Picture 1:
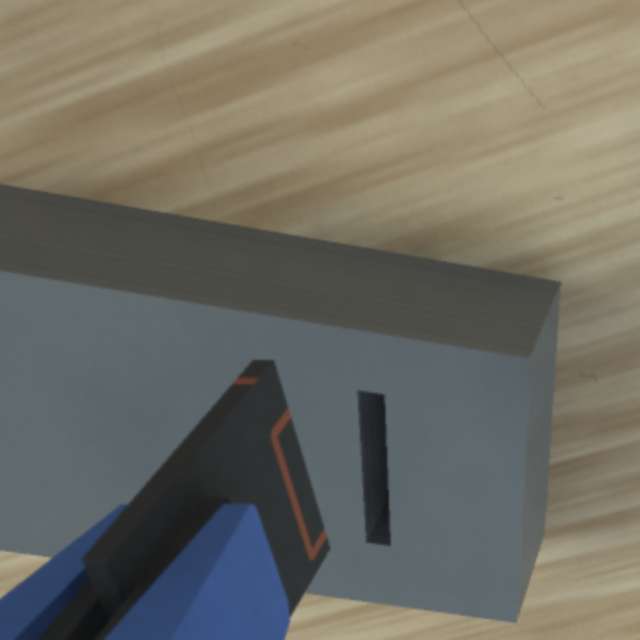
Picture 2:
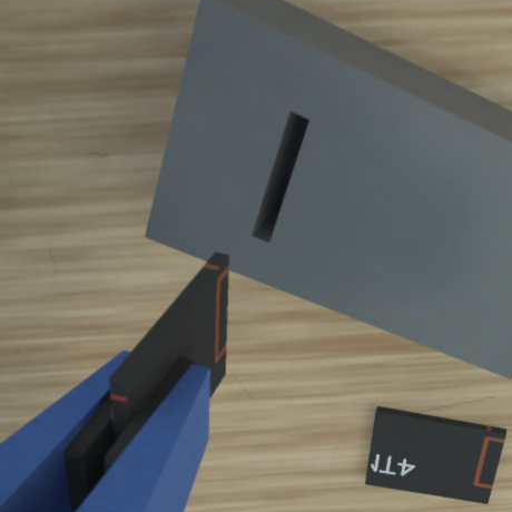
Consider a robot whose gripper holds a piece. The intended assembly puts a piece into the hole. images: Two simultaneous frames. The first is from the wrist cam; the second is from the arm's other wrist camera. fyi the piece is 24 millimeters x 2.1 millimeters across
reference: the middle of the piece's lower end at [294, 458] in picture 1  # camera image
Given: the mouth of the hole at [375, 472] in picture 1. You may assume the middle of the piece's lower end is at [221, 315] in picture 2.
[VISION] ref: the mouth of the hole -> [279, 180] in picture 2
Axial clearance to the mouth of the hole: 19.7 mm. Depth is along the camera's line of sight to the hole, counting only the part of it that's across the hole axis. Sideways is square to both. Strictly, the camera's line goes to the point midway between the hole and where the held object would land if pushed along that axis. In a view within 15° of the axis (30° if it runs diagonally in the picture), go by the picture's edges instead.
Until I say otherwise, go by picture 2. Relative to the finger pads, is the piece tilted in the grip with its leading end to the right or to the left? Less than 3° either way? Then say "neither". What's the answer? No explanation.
neither
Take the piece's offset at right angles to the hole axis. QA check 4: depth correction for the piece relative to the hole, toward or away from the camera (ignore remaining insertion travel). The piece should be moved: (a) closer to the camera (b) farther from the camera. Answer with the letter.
a
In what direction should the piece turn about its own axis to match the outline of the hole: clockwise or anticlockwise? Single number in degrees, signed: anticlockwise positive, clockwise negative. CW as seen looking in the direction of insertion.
-11
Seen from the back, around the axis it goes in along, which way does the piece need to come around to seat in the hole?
Clockwise
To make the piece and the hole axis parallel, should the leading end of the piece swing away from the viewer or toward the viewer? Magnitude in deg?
3° away
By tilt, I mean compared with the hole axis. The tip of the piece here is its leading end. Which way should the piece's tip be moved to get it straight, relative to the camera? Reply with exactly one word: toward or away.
away
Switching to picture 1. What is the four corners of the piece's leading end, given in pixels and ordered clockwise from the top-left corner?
[253, 358], [274, 358], [331, 547], [312, 547]
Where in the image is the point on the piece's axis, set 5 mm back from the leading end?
[275, 485]
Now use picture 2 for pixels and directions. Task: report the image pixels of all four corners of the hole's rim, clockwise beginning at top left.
[290, 110], [309, 119], [269, 243], [251, 235]
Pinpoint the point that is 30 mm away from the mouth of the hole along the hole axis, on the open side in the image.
[212, 253]
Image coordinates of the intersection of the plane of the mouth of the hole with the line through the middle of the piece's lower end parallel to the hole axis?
[261, 262]
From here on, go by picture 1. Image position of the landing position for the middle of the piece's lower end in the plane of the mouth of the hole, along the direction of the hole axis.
[357, 359]
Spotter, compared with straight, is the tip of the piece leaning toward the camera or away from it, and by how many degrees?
Away from the camera, 3°
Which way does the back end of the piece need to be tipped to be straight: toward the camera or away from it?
The back end needs to be tipped away from the camera.
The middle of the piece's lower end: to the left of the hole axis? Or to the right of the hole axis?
Left
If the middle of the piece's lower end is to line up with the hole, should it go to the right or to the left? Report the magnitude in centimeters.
0.84 cm right
